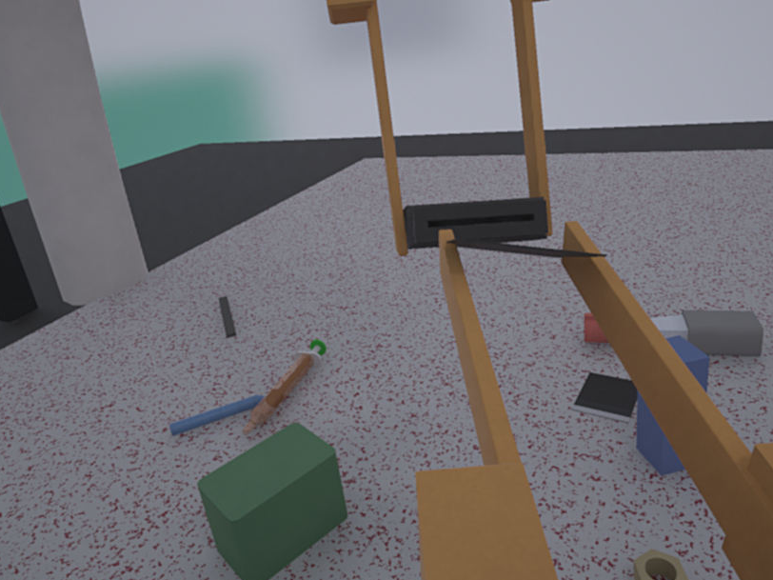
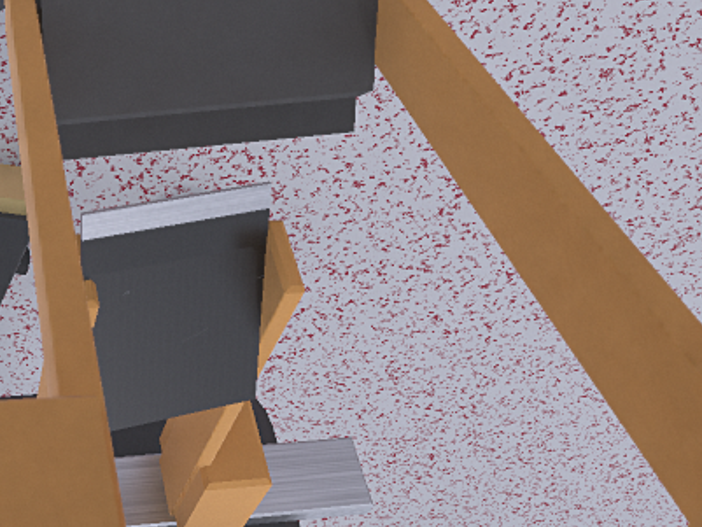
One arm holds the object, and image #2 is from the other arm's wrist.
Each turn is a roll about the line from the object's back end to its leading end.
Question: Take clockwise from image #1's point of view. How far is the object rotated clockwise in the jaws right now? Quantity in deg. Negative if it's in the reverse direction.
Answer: +10.2

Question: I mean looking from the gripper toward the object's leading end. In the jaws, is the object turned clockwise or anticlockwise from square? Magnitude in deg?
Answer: 10.2 deg clockwise

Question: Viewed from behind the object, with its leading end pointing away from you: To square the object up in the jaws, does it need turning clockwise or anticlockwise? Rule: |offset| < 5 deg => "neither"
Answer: Anticlockwise

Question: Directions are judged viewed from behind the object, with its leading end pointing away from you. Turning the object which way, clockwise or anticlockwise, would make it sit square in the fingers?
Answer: Anticlockwise
